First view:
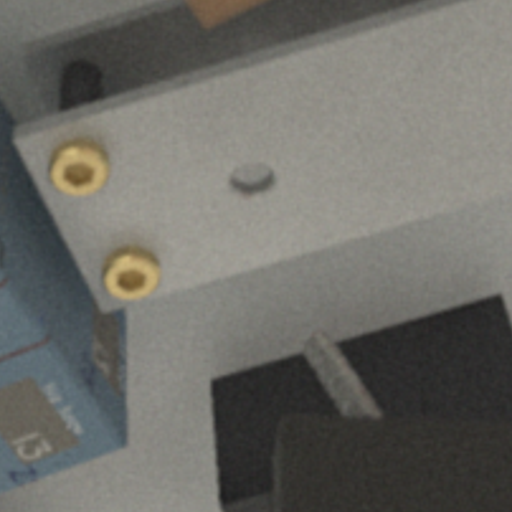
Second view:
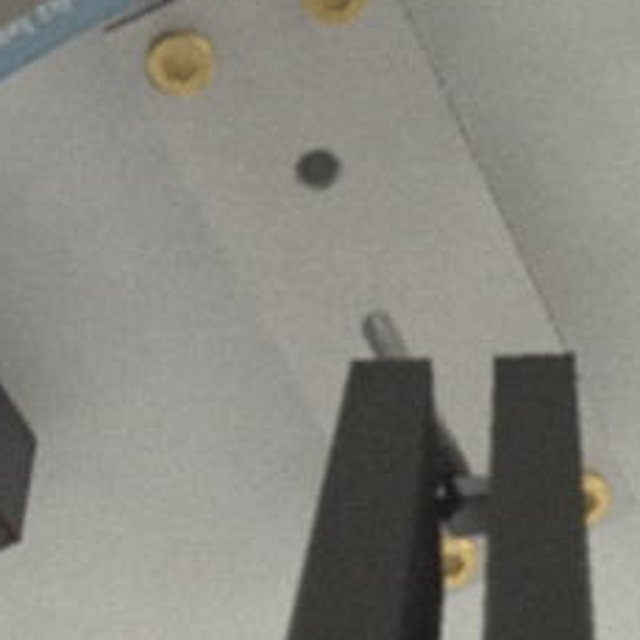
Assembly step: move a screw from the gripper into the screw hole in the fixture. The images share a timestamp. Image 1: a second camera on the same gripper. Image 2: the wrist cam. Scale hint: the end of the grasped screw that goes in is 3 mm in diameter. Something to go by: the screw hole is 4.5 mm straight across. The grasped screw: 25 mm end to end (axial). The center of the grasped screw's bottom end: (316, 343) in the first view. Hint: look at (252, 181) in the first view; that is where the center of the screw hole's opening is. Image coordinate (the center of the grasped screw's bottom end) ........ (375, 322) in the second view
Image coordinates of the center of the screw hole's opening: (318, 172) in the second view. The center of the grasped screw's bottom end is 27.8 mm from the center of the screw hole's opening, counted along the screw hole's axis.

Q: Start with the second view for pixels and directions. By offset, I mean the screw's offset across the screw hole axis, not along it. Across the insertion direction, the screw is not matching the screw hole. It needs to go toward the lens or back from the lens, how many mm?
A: Toward the lens, 4.1 mm.
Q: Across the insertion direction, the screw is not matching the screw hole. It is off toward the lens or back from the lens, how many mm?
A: Back from the lens, 4.1 mm.
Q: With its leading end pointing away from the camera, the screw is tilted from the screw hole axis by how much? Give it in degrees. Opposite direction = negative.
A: -15
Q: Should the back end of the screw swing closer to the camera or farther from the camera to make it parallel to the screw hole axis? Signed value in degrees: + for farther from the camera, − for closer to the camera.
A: -15
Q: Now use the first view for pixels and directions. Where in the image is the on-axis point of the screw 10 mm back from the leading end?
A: (354, 403)
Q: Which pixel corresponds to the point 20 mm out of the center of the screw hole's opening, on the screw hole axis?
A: (267, 308)
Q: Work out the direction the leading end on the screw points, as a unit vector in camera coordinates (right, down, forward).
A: [-0.33, -0.31, 0.89]
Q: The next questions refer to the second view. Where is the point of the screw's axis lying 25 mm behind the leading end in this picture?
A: (474, 516)
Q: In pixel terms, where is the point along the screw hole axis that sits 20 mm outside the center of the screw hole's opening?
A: (332, 251)
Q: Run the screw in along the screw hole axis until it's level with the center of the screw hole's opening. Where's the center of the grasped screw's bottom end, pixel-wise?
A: (349, 203)
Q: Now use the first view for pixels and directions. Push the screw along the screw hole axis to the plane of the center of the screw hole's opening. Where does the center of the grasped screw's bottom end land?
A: (287, 160)
